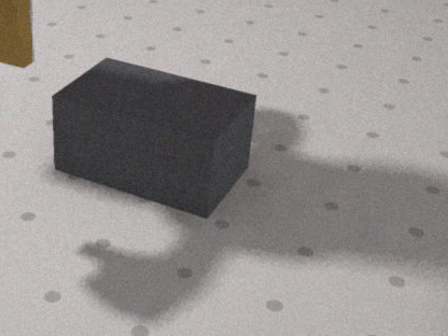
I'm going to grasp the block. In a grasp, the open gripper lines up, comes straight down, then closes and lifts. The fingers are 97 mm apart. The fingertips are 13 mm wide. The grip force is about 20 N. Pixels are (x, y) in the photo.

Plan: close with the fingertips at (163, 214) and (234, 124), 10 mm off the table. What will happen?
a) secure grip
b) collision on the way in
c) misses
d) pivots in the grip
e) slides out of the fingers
a
